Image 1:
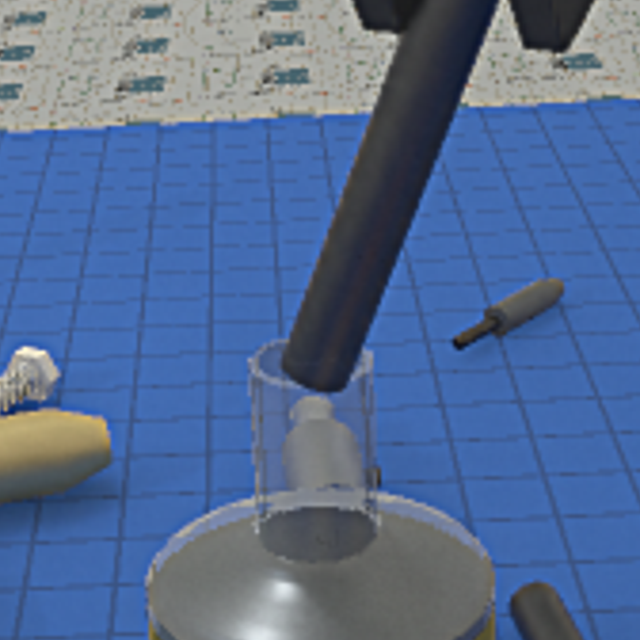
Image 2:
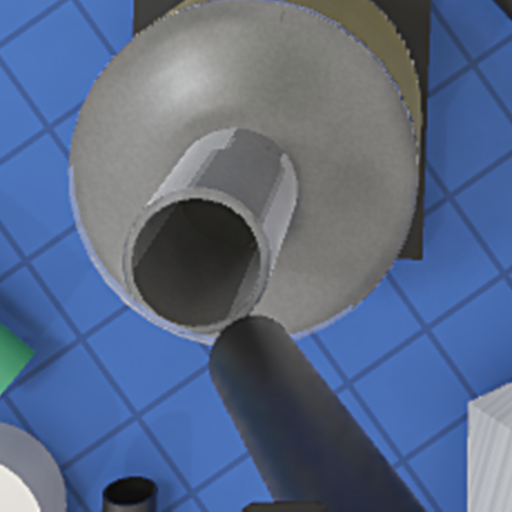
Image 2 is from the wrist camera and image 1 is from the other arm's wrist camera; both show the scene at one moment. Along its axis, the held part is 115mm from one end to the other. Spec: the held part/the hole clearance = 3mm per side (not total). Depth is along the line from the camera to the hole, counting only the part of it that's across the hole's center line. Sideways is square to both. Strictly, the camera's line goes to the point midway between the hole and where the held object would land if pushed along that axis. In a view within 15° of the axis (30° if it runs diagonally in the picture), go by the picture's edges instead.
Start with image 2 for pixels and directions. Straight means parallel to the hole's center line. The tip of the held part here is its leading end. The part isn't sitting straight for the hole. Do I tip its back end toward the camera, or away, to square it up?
Away
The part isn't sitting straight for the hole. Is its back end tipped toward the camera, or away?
Toward
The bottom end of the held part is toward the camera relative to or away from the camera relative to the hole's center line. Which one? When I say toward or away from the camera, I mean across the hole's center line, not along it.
away
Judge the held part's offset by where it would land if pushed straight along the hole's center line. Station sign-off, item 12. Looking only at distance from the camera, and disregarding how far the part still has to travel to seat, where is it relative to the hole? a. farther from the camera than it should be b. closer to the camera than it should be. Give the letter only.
a
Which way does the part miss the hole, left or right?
right
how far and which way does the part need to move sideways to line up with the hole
11.4 mm left
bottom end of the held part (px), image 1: [314, 371]
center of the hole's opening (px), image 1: [310, 359]
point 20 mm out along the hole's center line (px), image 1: [306, 239]
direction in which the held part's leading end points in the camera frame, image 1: [-0.29, 0.81, 0.51]
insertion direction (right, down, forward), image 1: [0.05, 0.90, 0.43]
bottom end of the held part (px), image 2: [250, 358]
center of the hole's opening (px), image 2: [196, 262]
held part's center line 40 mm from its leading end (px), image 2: [335, 490]
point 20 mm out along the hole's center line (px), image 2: [161, 327]
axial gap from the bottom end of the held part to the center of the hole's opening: 4.0 mm
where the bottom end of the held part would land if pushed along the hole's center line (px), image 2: [255, 344]
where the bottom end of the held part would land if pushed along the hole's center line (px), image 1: [315, 396]
